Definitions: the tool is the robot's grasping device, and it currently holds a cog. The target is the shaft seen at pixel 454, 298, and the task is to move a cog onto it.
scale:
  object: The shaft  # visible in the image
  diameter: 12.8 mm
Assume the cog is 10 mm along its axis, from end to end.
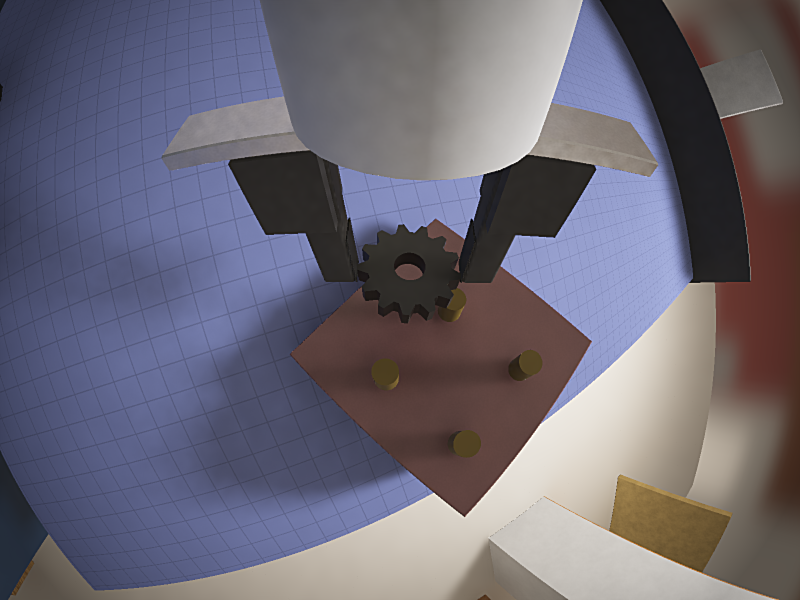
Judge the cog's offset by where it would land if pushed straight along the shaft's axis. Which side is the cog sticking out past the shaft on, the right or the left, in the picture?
left

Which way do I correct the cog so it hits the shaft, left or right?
right

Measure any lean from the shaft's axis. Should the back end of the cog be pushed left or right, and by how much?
Left, 2°

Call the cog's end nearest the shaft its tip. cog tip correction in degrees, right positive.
2
